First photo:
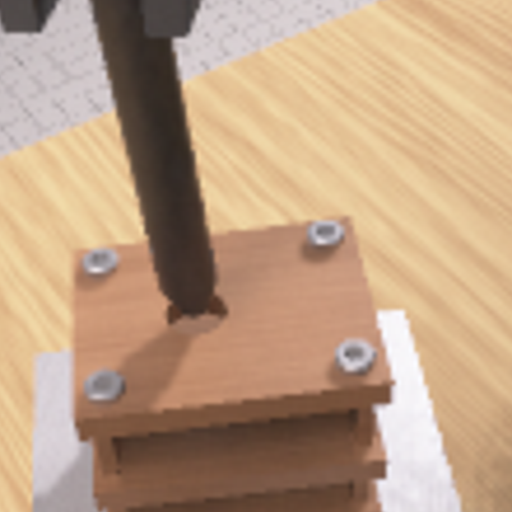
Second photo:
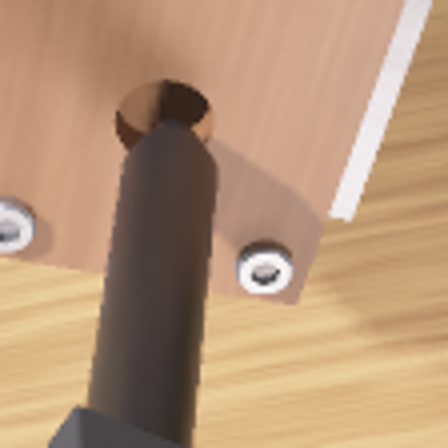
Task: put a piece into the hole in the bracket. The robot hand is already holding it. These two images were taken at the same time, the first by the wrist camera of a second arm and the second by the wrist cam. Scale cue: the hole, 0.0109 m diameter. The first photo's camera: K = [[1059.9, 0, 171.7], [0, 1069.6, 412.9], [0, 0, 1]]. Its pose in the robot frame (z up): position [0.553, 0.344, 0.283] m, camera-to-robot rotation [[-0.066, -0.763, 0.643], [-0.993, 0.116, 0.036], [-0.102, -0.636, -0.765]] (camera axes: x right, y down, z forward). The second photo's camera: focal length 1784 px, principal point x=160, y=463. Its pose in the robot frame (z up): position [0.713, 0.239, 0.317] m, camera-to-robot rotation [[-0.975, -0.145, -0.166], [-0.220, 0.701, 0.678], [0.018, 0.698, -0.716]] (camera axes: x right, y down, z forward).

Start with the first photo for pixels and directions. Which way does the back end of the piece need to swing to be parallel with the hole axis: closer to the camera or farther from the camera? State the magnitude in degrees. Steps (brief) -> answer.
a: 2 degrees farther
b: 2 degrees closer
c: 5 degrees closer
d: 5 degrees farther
Leading end at x=193, y=308
50 mm back along its center line: x=135, y=36
If it were straight, that would be at x=162, y=47
The difference has a component of 16.6 px farther from the camera
At about 3.94 px/mm, that's 16.6 / 3.94 = 4.2 mm
Its back end leans asin(4.2 / 50) = 5° that way, so its leading end points closer to the camera
Final answer: c
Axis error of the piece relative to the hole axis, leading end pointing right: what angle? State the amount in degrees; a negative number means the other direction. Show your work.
Leading end at x=193, y=308
50 mm back along its center line: x=135, y=36
If it were straight, that would be at x=162, y=47
The difference has a component of 25.9 px left
At about 7.21 px/mm, that's 25.9 / 7.21 = 3.6 mm
Its back end leans asin(3.6 / 50) = 4° that way, so its leading end points right
Final answer: +4
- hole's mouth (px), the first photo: x=196, y=312
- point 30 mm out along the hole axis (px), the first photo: x=179, y=173
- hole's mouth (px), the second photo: x=164, y=122
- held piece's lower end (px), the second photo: x=174, y=138
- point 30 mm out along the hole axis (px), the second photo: x=170, y=294
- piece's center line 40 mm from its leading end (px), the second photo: x=142, y=396
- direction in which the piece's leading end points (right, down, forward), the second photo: [0.08, -0.73, 0.68]
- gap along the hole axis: 2.1 mm
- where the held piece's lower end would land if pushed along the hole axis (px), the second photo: x=173, y=127
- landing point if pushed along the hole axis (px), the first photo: x=194, y=317
